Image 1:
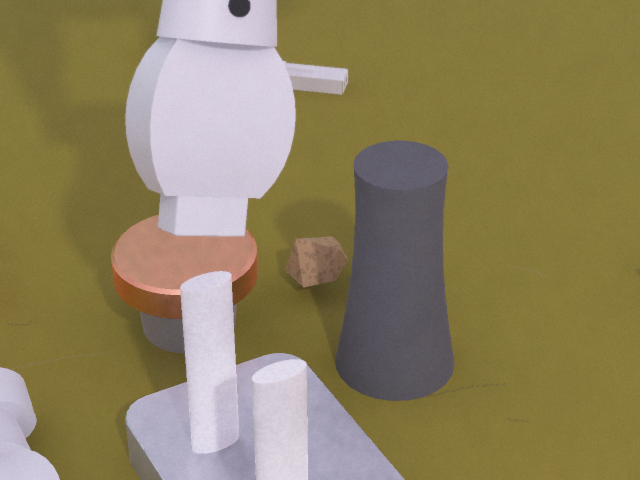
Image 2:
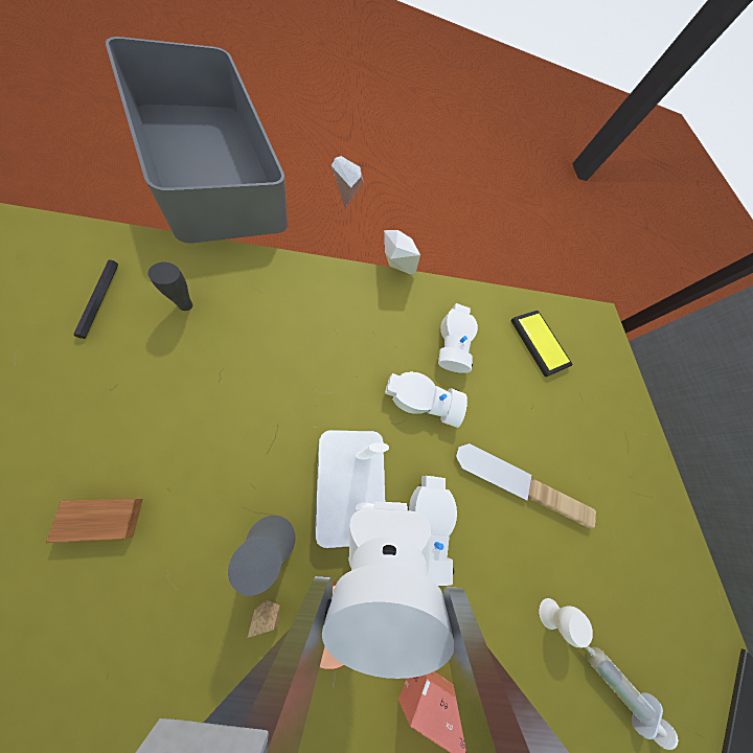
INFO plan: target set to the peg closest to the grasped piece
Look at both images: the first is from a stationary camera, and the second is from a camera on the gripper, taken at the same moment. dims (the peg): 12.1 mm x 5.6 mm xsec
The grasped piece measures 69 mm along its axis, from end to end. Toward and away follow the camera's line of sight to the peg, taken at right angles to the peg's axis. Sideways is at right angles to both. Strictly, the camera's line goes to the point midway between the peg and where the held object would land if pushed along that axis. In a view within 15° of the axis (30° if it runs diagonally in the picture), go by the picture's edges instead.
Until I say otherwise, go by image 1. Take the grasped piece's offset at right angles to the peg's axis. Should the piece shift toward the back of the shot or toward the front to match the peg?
Toward the back
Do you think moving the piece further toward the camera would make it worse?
Yes
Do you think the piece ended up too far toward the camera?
Yes
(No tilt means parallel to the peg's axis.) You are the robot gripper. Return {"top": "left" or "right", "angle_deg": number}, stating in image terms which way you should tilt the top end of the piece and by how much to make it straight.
{"top": "left", "angle_deg": 8.2}
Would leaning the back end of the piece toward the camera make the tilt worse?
No
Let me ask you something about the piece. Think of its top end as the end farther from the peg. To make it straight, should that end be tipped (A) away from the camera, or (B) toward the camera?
B
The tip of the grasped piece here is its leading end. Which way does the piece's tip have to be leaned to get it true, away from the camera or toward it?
Away
